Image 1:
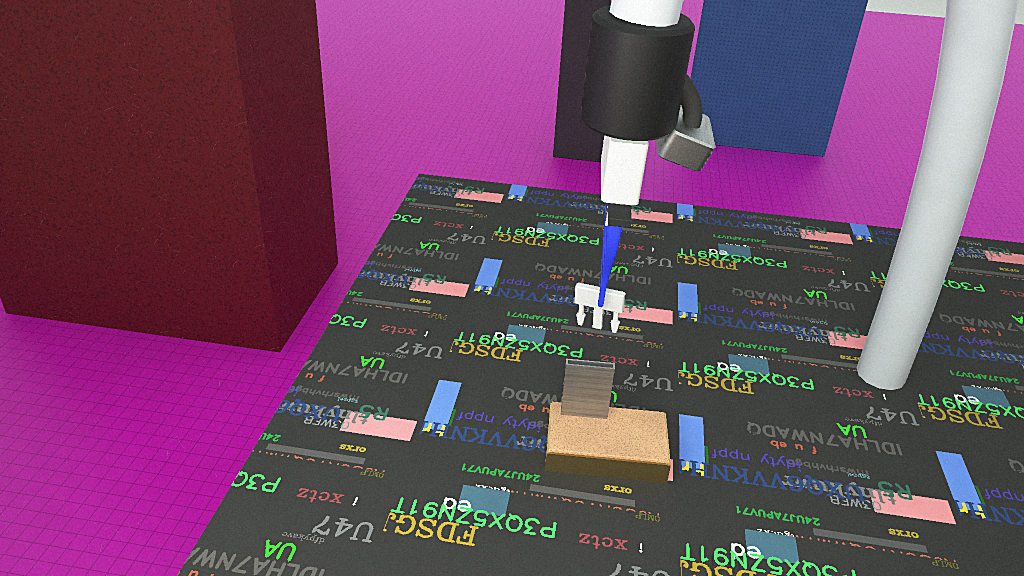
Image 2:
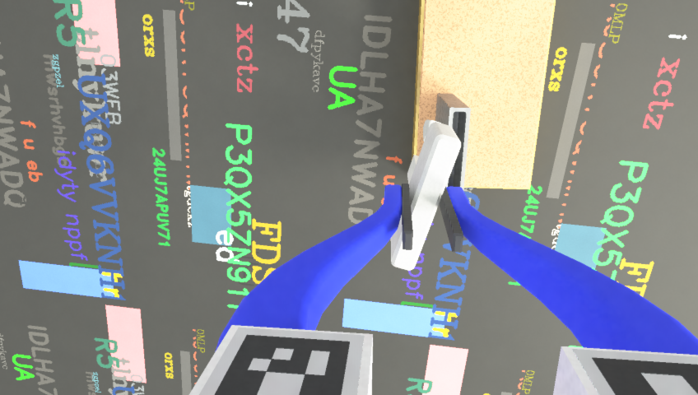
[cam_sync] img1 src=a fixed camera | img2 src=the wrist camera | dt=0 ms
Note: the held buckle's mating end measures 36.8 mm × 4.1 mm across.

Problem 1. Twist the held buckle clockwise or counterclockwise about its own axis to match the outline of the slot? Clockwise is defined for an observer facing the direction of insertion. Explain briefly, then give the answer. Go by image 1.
Across its leading end, its midline runs from [578, 323] to [616, 331]
Matched to the slot, that would run from [577, 326] to [617, 328]
So it's rolled about 16° clockwise
Final answer: Counterclockwise
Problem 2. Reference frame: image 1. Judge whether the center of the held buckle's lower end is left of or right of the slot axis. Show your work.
Leading end at [597, 327], slot at [590, 363]
Gap along the axis ≈ 25.4 mm
Pushed straight in, it lands at [594, 351]
Its miss has a component of 2.4 px right
Scale that way ≈ 1.19 px/mm
Offset = 2.4 / 1.19 = 2.0 mm
Final answer: Right
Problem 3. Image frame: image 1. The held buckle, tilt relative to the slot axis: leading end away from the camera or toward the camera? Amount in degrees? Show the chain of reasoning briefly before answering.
If it were straight, the held buckle would be seen about 54° from end-on
It's seen about 53° from end-on
Its tail end leans 54 - 53 = 1° toward the camera, so its leading end points away from the camera
Final answer: Away, 1°
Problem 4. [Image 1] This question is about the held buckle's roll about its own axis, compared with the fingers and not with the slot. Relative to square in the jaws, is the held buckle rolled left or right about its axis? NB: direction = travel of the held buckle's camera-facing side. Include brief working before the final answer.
Across its leading end, its midline runs from [578, 323] to [616, 331]
Square in the fingers, that would run from [577, 326] to [617, 328]
So it's rolled about 16° left
Final answer: Left
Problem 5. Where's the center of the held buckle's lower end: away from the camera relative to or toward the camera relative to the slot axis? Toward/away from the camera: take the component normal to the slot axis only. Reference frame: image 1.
Away
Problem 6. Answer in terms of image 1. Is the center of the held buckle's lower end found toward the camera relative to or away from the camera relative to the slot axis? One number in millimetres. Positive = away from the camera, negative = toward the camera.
17.6
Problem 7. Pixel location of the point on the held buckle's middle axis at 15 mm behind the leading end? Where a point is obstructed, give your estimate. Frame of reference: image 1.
[598, 313]
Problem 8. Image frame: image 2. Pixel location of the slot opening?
[456, 158]
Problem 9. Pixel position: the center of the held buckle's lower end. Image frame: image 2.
[415, 165]
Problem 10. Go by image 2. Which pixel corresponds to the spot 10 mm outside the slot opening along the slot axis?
[459, 164]
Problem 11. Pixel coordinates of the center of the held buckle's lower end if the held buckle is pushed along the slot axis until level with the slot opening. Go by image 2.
[413, 149]
